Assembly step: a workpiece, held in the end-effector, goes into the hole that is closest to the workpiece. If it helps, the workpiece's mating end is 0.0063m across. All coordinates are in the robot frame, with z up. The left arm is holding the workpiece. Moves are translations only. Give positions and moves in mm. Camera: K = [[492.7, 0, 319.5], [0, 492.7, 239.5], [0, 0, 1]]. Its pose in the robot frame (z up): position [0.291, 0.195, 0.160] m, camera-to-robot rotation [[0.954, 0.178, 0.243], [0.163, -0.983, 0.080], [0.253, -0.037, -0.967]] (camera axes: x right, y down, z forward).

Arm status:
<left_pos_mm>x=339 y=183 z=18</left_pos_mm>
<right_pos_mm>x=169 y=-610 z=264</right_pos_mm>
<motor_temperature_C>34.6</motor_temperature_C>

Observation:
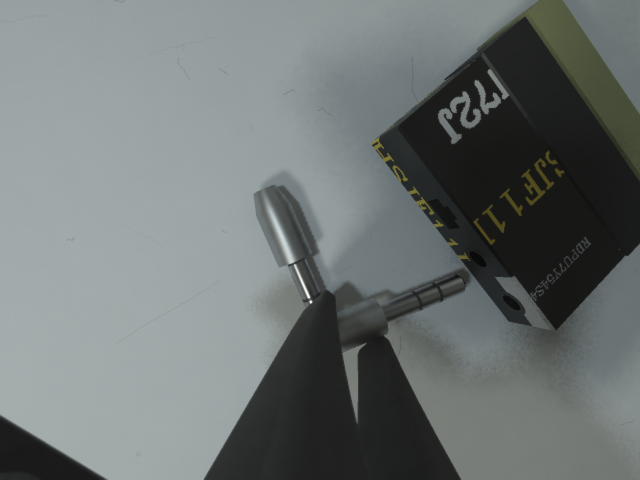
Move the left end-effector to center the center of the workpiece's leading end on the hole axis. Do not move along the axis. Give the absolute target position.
x=339 y=183 z=15
